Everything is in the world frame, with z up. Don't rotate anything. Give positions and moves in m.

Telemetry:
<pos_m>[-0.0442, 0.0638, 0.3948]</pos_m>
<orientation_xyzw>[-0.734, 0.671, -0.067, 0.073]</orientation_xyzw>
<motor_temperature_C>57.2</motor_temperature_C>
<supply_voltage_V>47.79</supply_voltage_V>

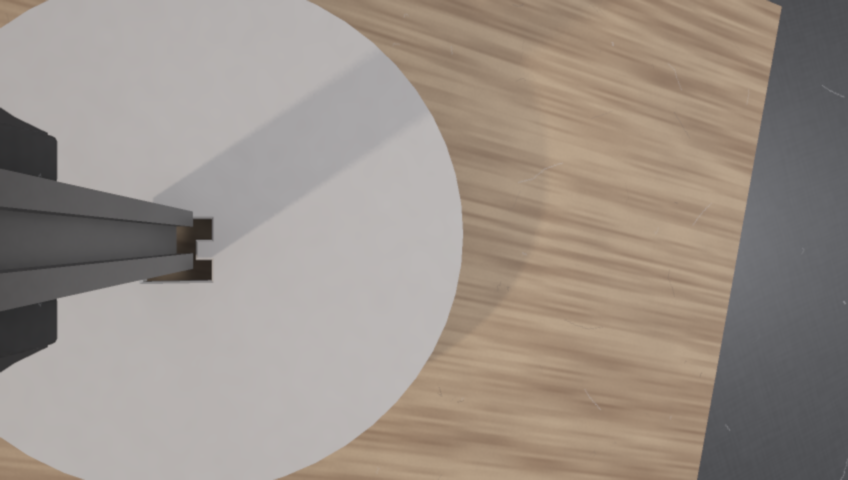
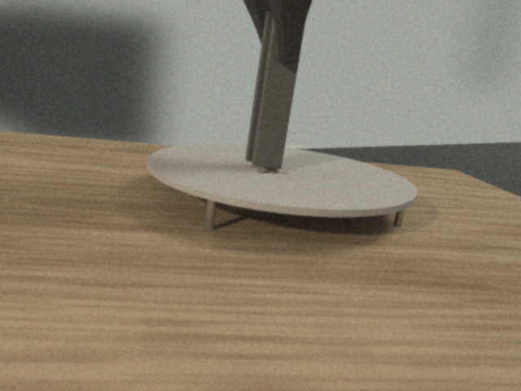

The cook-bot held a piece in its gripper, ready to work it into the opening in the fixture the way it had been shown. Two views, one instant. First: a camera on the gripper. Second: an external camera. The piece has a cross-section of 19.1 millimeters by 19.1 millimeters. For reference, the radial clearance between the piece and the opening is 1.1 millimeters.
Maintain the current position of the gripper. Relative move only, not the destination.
[0.0000, 0.0000, 0.0000]

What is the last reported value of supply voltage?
47.79 V
